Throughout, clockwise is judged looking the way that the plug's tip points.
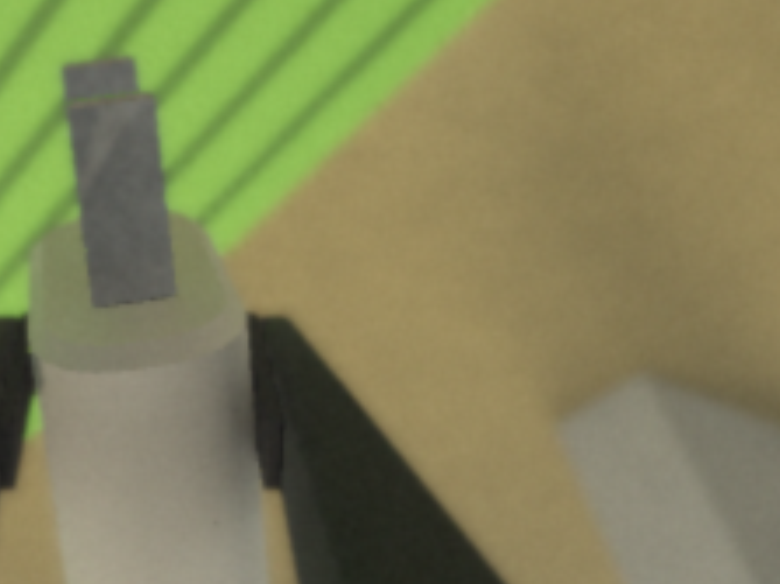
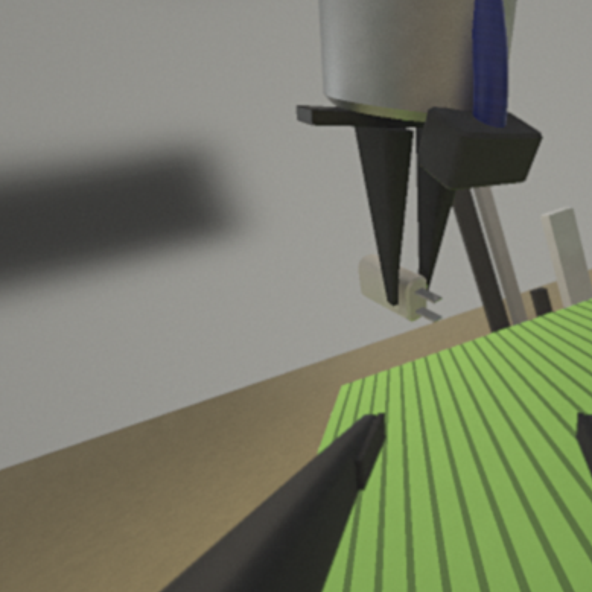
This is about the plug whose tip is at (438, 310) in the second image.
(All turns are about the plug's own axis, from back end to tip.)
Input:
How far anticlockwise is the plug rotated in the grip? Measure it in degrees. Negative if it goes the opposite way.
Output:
-6.4
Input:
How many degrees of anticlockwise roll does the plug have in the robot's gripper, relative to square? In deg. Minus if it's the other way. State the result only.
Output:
-6.4
